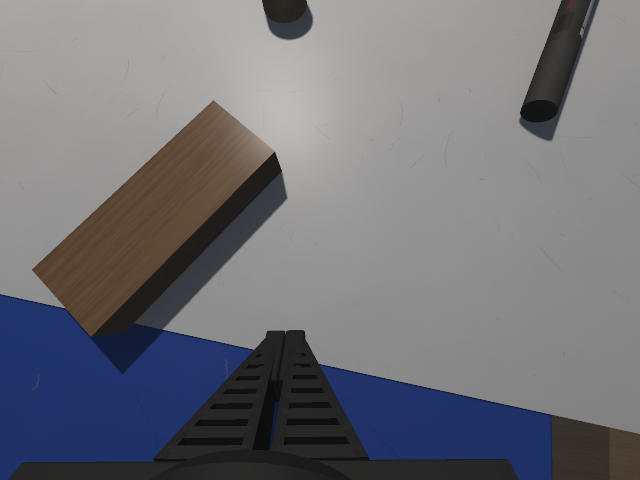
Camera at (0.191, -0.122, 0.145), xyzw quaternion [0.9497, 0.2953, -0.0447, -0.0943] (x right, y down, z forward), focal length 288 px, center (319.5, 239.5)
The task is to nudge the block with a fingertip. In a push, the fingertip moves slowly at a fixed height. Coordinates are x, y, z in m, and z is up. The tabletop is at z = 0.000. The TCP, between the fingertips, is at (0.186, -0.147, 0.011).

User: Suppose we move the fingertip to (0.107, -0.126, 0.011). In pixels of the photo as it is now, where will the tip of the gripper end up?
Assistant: (181, 207)

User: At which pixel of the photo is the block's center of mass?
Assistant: (169, 215)

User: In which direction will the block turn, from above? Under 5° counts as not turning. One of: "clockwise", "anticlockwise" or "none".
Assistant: anticlockwise
